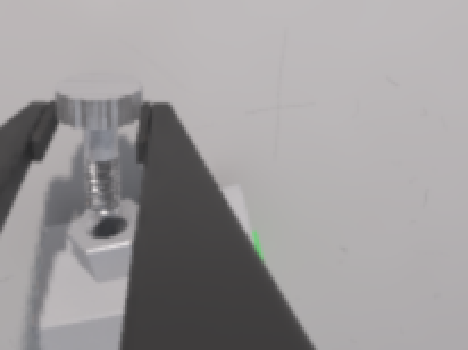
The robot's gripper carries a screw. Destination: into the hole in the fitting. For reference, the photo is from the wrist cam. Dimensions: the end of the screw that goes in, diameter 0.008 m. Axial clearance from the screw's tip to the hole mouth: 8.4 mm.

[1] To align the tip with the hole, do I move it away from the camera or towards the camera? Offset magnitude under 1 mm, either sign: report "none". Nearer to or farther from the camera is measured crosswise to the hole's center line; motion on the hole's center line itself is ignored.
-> away
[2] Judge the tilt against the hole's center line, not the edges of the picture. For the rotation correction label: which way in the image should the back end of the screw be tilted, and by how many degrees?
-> Left, 15°
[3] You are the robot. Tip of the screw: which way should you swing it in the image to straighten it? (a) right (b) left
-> a
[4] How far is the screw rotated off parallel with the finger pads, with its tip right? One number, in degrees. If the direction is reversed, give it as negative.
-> 0
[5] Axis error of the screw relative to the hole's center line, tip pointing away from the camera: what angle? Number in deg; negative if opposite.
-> -4
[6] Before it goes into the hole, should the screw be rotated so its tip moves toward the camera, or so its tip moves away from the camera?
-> It should be rotated so its tip moves away from the camera.
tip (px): (103, 207)
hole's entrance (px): (108, 223)
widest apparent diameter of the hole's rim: 37 px
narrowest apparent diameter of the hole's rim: 21 px
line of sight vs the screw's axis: 62°
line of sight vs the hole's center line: 55°
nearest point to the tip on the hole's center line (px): (98, 196)
